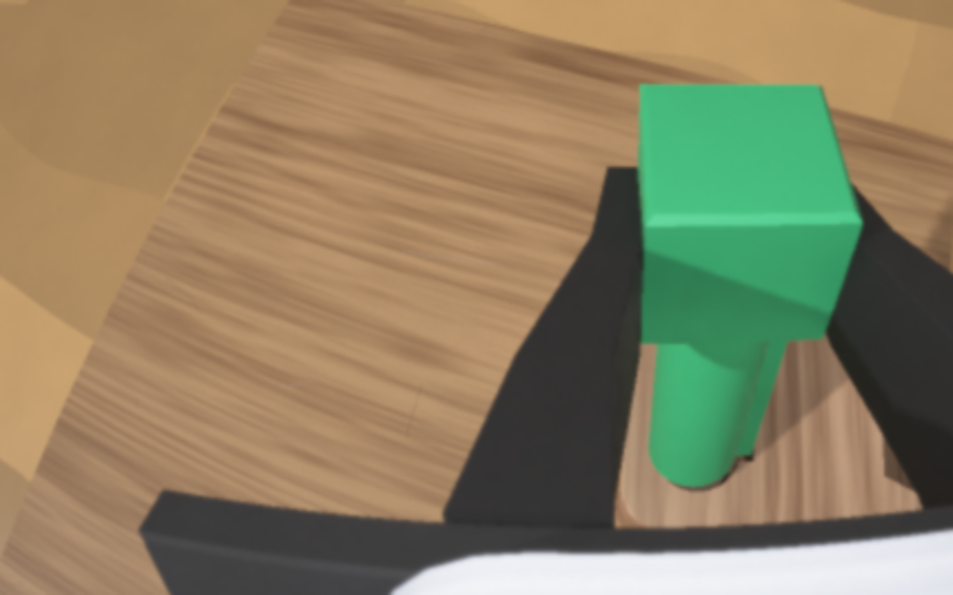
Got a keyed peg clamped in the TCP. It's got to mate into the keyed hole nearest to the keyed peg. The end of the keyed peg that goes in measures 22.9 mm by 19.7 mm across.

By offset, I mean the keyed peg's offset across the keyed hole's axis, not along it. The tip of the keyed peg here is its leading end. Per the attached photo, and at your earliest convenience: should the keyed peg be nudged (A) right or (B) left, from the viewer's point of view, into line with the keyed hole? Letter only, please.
A
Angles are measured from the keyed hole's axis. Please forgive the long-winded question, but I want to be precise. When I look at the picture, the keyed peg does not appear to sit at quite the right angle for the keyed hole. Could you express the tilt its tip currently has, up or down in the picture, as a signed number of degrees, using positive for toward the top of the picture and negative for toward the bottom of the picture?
-15°
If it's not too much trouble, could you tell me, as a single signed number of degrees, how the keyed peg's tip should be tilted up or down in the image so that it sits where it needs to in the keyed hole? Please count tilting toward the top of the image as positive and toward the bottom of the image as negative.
+15°
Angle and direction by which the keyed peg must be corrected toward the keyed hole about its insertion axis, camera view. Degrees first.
3° clockwise
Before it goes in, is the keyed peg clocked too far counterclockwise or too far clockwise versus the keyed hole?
counterclockwise
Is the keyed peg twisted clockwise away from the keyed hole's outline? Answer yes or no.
No
